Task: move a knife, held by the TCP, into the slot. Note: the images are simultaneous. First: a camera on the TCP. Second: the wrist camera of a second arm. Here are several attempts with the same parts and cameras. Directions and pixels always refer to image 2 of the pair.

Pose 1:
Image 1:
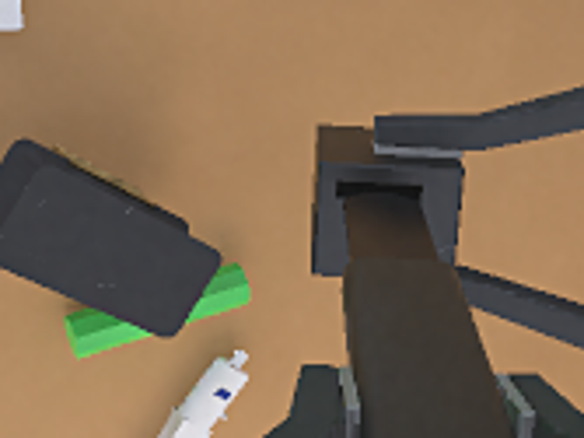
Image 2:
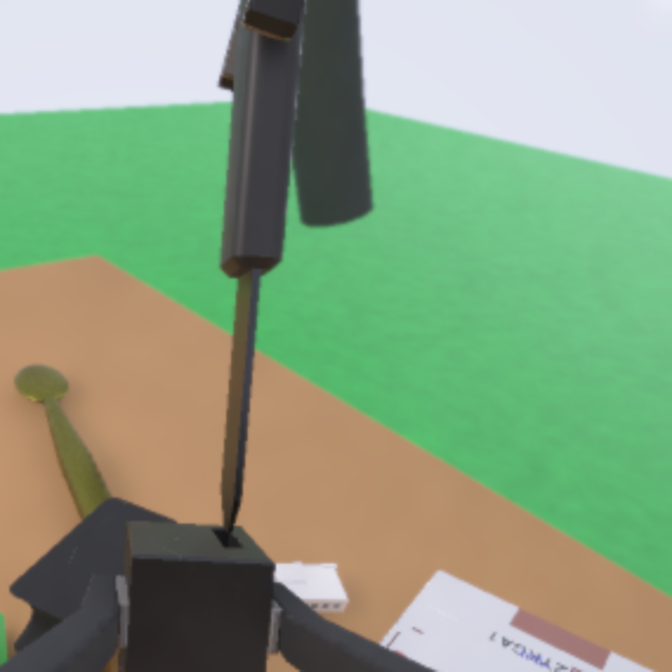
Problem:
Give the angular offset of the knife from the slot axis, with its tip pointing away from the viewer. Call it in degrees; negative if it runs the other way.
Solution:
0.0

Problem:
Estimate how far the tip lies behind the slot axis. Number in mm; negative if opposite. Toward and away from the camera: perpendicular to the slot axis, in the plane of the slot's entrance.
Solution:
0.0
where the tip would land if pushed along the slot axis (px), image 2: (227, 537)

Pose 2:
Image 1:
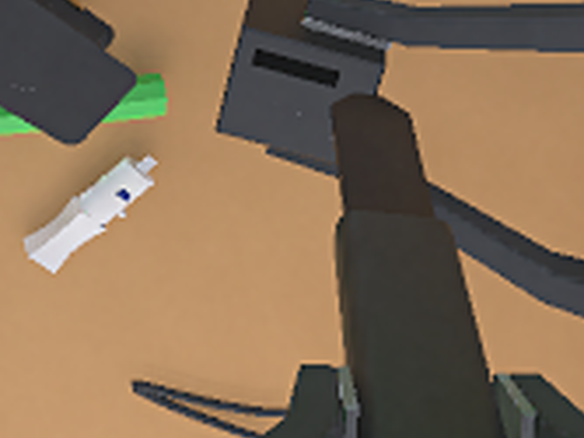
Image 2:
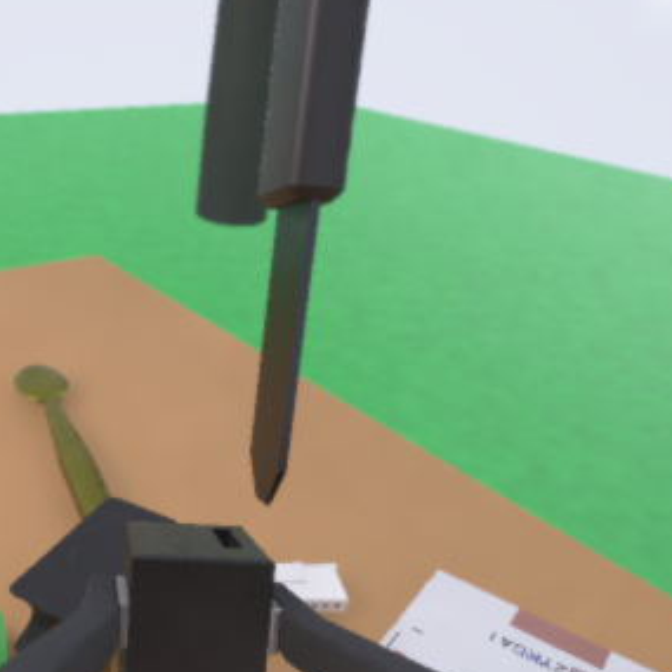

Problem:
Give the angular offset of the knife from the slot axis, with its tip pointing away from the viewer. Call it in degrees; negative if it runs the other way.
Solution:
5.4

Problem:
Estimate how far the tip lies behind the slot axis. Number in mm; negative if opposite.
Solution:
-15.4
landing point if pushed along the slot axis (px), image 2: (257, 556)

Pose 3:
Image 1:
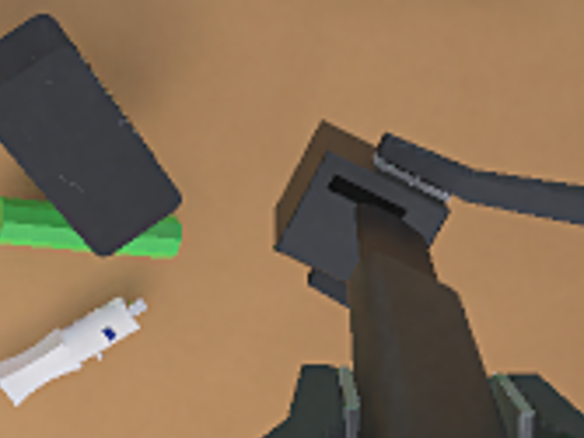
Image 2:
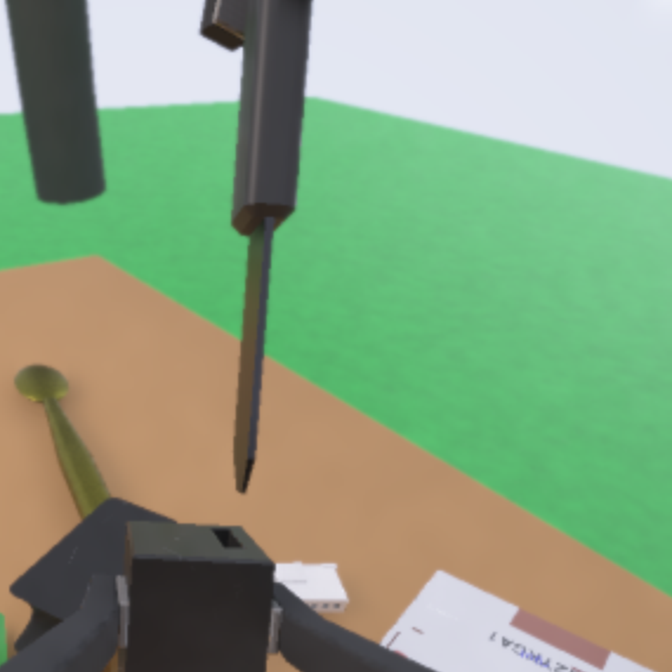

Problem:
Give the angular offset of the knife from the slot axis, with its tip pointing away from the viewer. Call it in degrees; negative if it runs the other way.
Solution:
-2.2

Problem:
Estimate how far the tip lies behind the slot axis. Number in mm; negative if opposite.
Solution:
-3.4
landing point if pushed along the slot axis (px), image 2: (236, 541)
